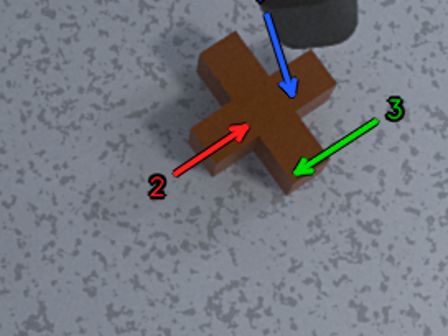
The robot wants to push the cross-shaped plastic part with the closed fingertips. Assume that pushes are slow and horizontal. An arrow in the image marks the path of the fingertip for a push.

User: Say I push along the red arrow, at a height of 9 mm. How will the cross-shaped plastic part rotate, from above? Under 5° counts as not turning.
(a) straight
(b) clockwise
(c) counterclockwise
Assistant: a
